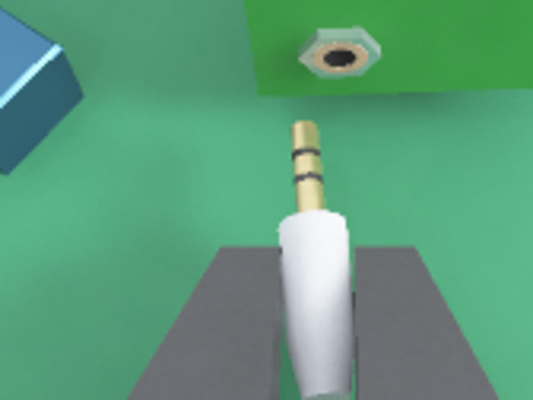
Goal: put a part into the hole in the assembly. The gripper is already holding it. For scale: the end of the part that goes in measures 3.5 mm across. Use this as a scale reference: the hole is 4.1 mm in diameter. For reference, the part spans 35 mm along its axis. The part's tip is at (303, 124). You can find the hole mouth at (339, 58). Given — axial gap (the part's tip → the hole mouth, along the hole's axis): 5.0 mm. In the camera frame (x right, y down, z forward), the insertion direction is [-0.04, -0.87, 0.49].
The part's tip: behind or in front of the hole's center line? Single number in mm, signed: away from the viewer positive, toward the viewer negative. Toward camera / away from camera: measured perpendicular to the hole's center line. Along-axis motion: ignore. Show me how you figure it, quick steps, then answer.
Tip at (303, 124), hole at (339, 58)
Gap along the axis ≈ 5.0 mm
Pushed straight in, it lands at (302, 91)
Its miss has a component of 31.8 px away from the viewer
Scale that way ≈ 4.18 px/mm
Offset = 31.8 / 4.18 = 7.6 mm
So: +7.6

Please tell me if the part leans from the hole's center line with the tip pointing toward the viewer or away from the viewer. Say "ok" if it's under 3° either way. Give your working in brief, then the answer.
If it were straight, the part would be seen about 61° from end-on
It's seen about 60° from end-on
Its tail end leans 61 - 60 = 1° toward the viewer, so its tip points away from the viewer
So: ok

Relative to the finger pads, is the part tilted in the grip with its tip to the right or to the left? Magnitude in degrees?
left, 5°

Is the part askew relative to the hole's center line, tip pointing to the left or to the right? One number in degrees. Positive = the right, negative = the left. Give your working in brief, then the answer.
Tip at (303, 124)
30 mm back along its center line: (323, 357)
If it were straight, that would be at (309, 360)
The difference has a component of 13.9 px to the right
At about 8.99 px/mm, that's 13.9 / 8.99 = 1.5 mm
Its tail end leans asin(1.5 / 30) = 3° that way, so its tip points to the left
So: -3
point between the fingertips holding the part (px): (318, 265)
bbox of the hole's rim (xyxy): [323, 48, 356, 67]
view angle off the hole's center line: 57°
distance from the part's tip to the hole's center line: 9.0 mm
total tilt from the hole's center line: 3°
